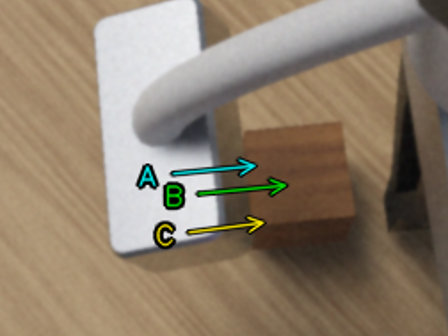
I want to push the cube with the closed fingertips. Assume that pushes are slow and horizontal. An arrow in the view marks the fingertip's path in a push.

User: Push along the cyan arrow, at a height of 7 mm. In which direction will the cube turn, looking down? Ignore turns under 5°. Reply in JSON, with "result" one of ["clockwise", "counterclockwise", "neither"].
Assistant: {"result": "clockwise"}
